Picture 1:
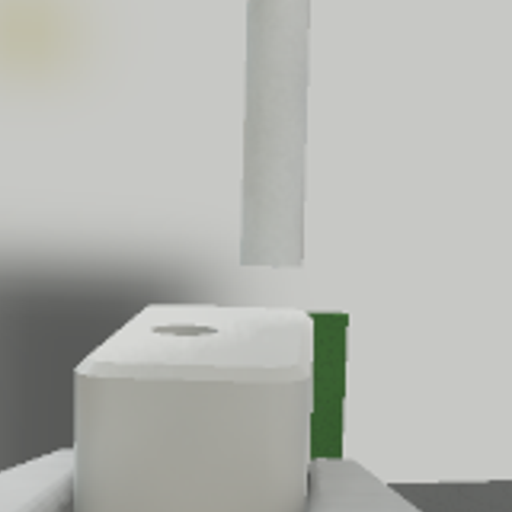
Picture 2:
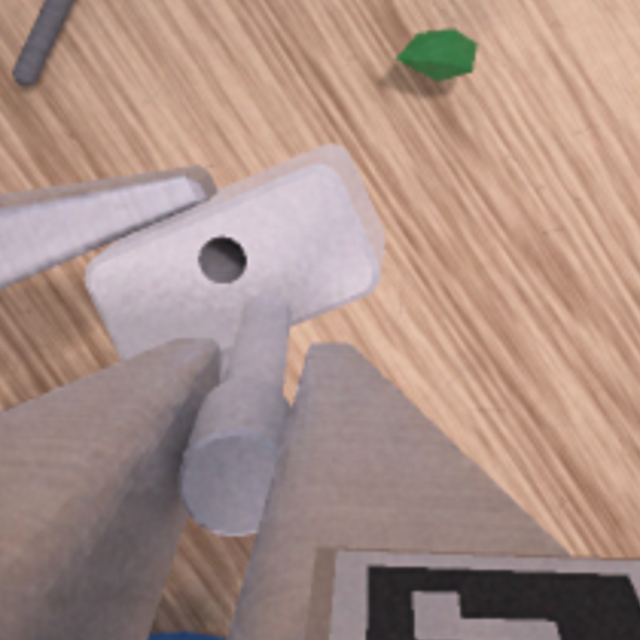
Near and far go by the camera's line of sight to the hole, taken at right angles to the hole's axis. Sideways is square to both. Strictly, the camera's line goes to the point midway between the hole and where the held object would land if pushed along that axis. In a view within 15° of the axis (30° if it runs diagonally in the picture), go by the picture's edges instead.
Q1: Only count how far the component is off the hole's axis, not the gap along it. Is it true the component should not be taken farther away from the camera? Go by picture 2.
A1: Yes

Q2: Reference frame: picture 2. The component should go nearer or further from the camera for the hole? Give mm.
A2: Nearer, 2 mm.

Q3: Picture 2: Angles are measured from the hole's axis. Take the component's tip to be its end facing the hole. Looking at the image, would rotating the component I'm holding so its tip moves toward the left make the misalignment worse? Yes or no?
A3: Yes

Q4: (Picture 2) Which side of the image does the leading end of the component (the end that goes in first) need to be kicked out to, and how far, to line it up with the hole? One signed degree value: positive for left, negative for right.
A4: -3°

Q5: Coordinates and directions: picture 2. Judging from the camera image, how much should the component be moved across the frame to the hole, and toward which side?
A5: 10 mm toward the left

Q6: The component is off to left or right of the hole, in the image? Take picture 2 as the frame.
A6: Right

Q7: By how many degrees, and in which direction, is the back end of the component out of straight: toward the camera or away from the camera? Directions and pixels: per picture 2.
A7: 5°, toward the camera

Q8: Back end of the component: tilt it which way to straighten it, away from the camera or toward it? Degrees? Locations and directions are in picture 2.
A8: Away from the camera, 5°
